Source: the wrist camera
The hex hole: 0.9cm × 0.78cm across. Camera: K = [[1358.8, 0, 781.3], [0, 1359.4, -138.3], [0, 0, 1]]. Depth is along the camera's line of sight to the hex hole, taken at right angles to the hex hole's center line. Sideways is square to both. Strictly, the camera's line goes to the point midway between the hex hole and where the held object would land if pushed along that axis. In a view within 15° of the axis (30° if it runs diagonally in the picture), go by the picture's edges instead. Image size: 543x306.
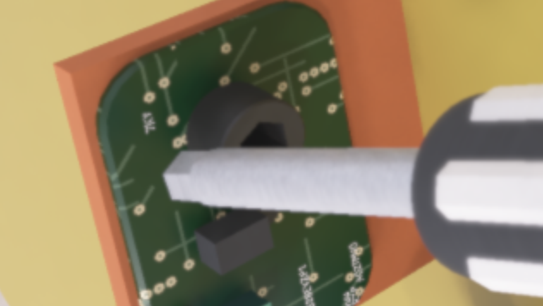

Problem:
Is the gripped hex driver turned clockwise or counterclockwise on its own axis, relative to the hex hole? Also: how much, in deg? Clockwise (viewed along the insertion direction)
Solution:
2 degrees clockwise

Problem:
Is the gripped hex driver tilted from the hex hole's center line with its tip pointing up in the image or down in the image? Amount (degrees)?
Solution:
12 degrees down

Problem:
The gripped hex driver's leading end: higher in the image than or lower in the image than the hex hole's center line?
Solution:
Lower

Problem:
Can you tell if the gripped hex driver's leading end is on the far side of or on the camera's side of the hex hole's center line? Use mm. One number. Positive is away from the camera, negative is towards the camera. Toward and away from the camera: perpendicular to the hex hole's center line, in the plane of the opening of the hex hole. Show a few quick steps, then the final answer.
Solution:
Tip at (188, 176), hex hole at (264, 145)
Gap along the axis ≈ 1.3 mm
Pushed straight in, it lands at (184, 173)
Its miss has a component of 48.8 px towards the camera
Scale that way ≈ 5.17 px/mm
Offset = 48.8 / 5.17 = 9.4 mm
Answer: -9.4

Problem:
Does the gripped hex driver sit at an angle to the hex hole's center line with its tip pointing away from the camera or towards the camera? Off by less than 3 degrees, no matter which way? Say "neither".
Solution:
Away

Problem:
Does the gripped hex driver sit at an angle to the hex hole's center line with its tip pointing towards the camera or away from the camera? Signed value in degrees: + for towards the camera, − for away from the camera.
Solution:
-15
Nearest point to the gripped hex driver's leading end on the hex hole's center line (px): (268, 148)
